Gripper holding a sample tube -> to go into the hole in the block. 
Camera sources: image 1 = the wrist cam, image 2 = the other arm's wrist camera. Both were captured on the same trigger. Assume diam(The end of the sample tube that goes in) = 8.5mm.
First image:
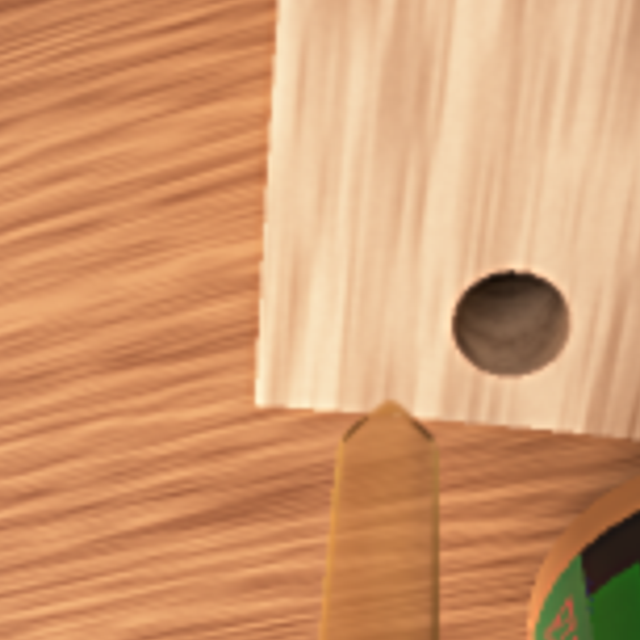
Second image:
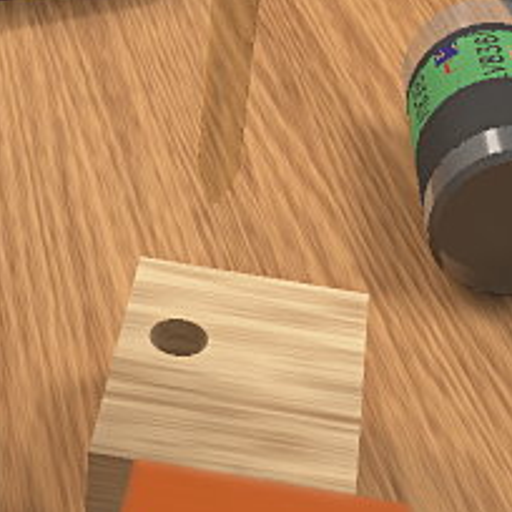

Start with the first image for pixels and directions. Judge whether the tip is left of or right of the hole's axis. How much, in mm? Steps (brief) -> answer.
Tip at (390, 410), hole at (511, 324)
Gap along the axis ≈ 26.0 mm
Pushed straight in, it lands at (392, 284)
Its miss has a component of 116.5 px left
Scale that way ≈ 9.73 px/mm
Offset = 116.5 / 9.73 = 12.0 mm
Answer: 12.0 mm left
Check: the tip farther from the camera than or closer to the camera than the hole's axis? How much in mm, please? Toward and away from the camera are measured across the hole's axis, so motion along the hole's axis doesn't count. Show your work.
The first image: tip at (390, 410), hole at (511, 324)
The second image: tip at (214, 200), hole at (178, 337)
Let g be the gap along the axis, d the offset away from the first image's camera, and s the offset to the right in the first image
s ≈ -12.0 mm
In the first image it looks 6.0 mm out along the axis: 0.45 g + 0.89 d + 0.08 s = 6.0
In the second image it looks 28.1 mm out along the axis: 0.78 g - 0.07 d - 0.62 s = 28.1
Solving: g = 26.0 mm, d = -5.3 mm
Answer: 5.3 mm closer
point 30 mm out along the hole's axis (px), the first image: (531, 479)
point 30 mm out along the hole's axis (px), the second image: (192, 215)
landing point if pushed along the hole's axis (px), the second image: (201, 303)
